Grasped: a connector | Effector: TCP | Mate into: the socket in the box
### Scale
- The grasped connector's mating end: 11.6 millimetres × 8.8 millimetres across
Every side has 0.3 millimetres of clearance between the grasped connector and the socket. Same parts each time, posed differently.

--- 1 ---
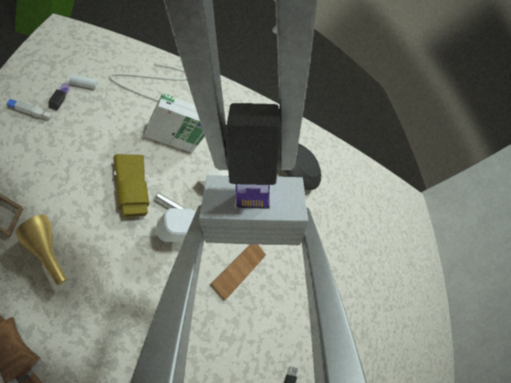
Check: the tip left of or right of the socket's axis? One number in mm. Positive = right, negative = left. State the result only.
-0.1
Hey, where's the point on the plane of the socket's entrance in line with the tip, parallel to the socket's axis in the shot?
[252, 200]

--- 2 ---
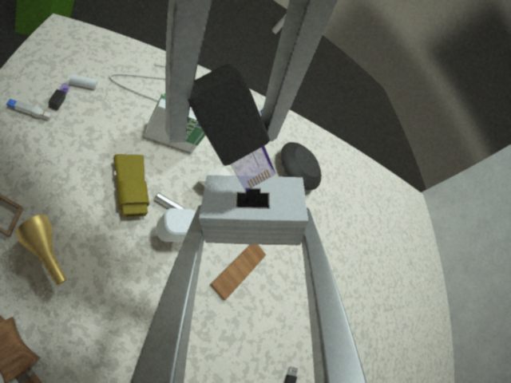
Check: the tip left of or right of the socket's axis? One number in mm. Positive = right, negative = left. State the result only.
1.5
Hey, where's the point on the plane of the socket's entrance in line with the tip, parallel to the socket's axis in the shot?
[256, 202]

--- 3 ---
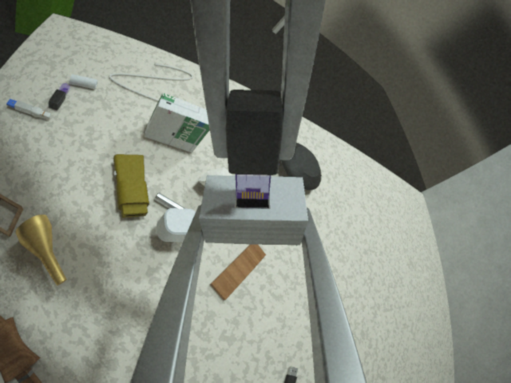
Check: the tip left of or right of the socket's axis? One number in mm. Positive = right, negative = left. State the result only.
0.0
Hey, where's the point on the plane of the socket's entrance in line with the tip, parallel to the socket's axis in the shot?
[252, 200]

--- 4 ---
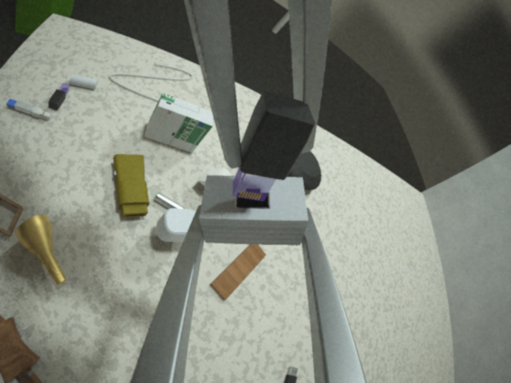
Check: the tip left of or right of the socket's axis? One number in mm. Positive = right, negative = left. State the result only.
-1.8
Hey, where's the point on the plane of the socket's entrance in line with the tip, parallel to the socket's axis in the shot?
[248, 199]

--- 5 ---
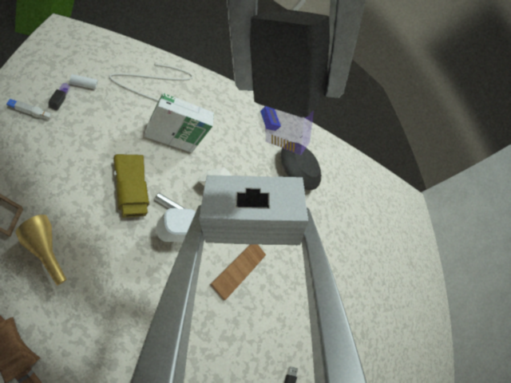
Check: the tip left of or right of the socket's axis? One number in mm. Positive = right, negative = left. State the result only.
10.2
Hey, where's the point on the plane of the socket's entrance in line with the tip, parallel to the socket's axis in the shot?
[279, 201]
